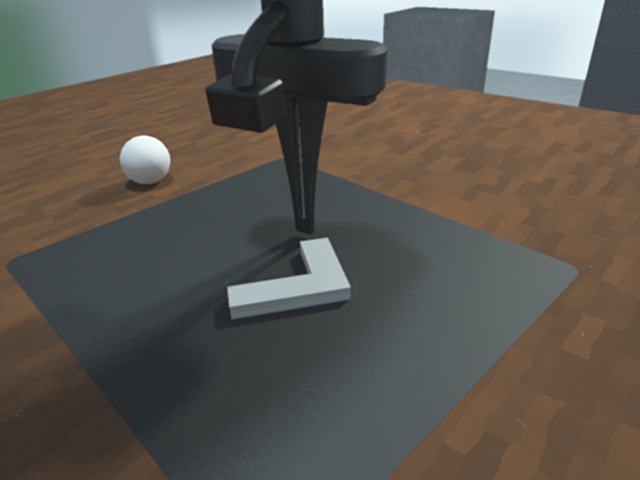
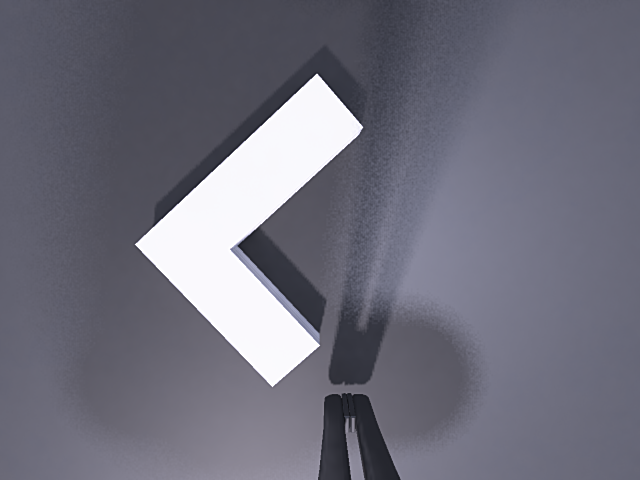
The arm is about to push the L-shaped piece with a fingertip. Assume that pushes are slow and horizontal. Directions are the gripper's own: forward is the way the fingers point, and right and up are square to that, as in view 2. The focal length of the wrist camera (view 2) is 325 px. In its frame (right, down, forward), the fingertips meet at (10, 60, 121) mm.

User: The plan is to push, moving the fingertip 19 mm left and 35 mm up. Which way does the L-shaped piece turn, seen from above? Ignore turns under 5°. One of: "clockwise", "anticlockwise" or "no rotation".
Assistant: no rotation

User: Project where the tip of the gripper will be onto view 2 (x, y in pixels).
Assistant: (294, 309)

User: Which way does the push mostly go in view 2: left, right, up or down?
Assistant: up

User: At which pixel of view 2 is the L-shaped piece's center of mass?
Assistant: (252, 233)

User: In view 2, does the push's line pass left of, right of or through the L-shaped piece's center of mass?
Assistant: Through it

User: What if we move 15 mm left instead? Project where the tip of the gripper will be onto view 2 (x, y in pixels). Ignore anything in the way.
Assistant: (306, 400)
